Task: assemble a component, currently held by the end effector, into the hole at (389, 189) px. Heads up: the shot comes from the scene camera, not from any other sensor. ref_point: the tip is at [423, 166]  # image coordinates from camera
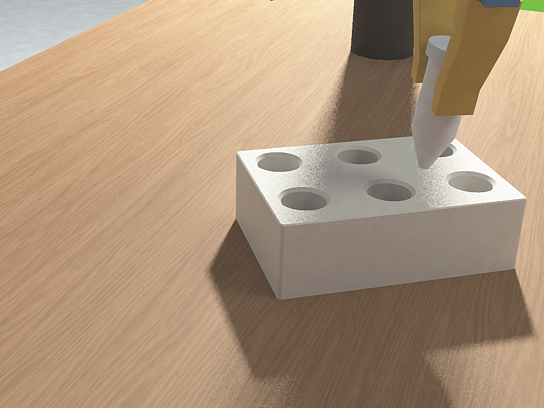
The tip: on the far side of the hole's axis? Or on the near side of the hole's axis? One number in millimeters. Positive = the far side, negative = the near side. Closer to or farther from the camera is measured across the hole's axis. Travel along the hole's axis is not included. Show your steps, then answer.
Tip at [423, 166], hole at [389, 189]
Gap along the axis ≈ 13.4 mm
Pushed straight in, it lands at [421, 187]
Its miss has a component of 5.0 px to the far side
Scale that way ≈ 0.74 px/mm
Offset = 5.0 / 0.74 = 6.8 mm
Answer: 6.8
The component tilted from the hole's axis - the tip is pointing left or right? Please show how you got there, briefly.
Tip at [423, 166]
30 mm back along its center line: [436, 119]
If it were straight, that would be at [429, 117]
The difference has a component of 7.4 px right
At about 1.83 px/mm, that's 7.4 / 1.83 = 4.0 mm
Its upper end leans asin(4.0 / 30) = 8° that way, so its tip points left
Answer: left
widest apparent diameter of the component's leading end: 11 px
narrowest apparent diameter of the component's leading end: 5 px
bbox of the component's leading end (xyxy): [418, 164, 429, 169]
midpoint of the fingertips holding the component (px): [441, 94]
